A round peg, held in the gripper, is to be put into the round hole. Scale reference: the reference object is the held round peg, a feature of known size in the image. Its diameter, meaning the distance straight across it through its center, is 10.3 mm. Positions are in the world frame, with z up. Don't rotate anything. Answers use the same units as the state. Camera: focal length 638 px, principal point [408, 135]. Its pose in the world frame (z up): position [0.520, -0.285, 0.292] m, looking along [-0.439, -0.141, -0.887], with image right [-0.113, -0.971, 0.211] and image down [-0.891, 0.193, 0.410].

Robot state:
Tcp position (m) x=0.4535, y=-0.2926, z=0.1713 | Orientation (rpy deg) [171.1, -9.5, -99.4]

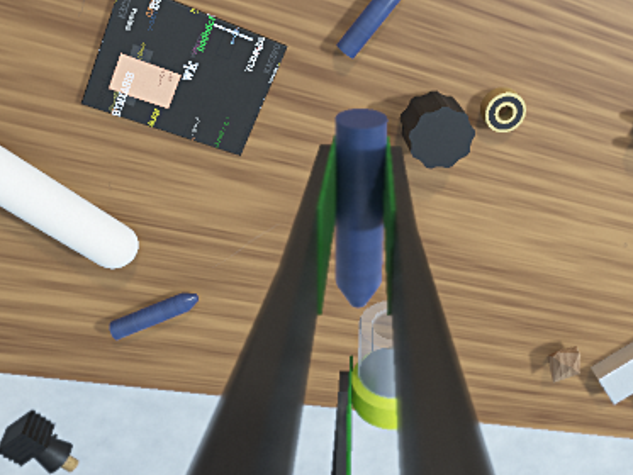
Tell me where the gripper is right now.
x=0.4535, y=-0.2926, z=0.1713

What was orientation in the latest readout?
[171.1, -9.5, -99.4]
